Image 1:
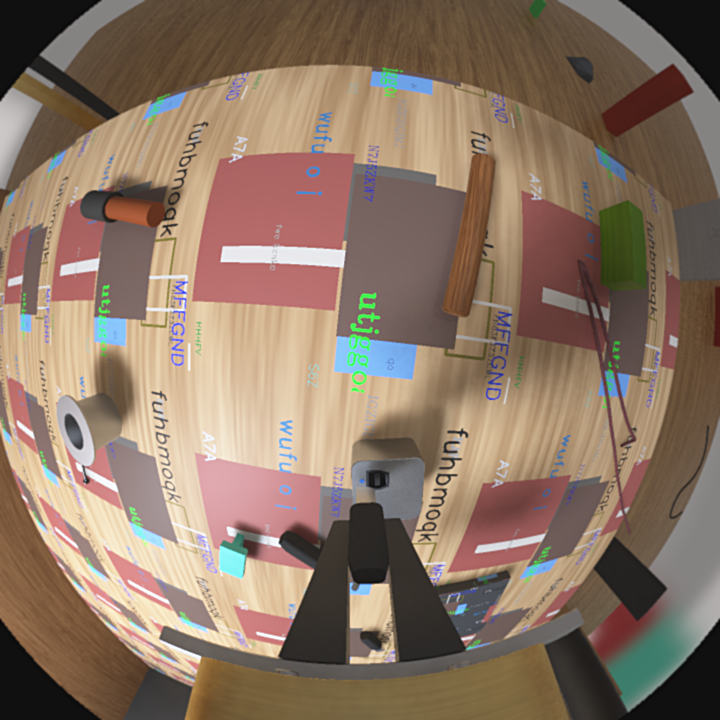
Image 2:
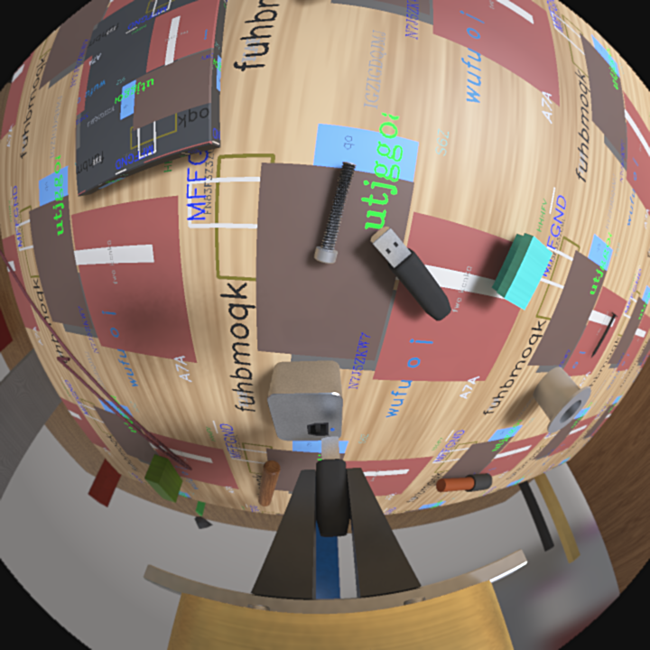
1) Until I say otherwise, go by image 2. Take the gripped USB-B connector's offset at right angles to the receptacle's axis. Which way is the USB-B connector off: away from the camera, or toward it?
toward
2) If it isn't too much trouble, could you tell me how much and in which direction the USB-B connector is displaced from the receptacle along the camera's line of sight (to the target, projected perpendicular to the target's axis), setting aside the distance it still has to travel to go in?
1.7 mm toward the camera
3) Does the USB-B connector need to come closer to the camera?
No.
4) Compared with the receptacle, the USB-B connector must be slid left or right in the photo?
Left
